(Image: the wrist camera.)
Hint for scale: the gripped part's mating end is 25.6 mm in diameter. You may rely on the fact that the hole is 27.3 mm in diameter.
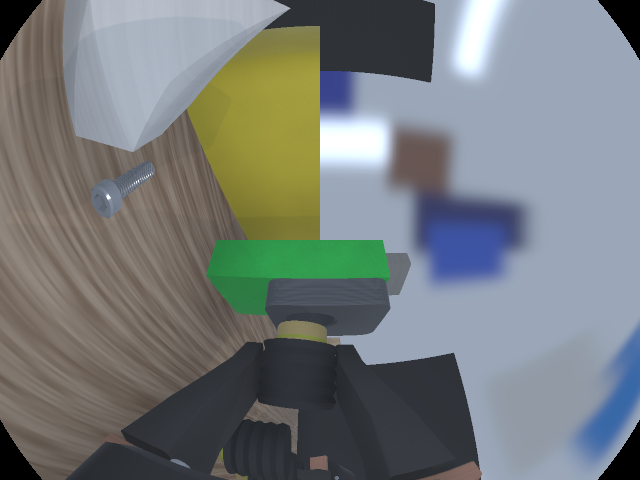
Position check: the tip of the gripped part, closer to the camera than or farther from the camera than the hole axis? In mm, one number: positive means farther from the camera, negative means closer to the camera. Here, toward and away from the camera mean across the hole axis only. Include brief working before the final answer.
Tip at (302, 328), hole at (309, 321)
Gap along the axis ≈ 4.3 mm
Pushed straight in, it lands at (302, 320)
Its miss has a component of 1.3 px closer to the camera
Scale that way ≈ 0.57 px/mm
Offset = 1.3 / 0.57 = 2.3 mm
So: -2.3
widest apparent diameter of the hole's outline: 51 px
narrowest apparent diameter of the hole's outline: 15 px
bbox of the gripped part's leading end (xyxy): [279, 320, 325, 334]
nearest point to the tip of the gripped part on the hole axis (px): (309, 329)
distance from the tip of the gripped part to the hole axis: 4.3 mm
